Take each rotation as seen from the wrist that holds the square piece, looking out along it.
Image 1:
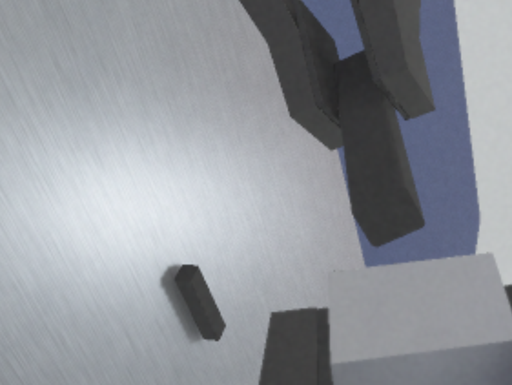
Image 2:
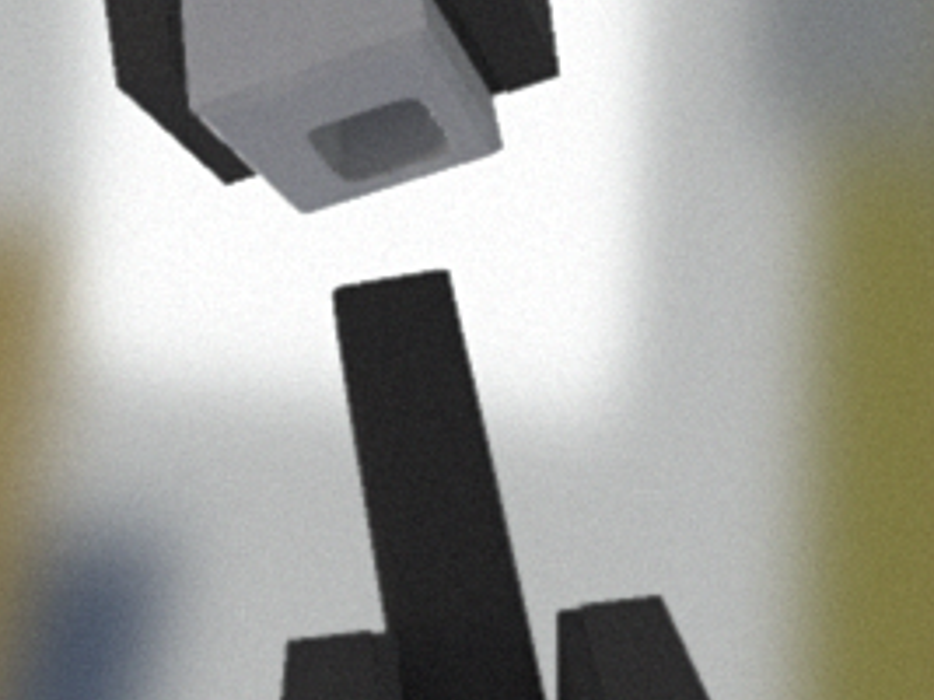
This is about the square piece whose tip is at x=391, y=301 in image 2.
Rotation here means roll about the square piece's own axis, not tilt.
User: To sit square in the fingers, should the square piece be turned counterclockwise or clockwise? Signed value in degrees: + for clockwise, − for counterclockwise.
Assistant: 0

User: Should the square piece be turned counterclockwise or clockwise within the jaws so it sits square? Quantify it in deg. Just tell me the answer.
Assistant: 0°
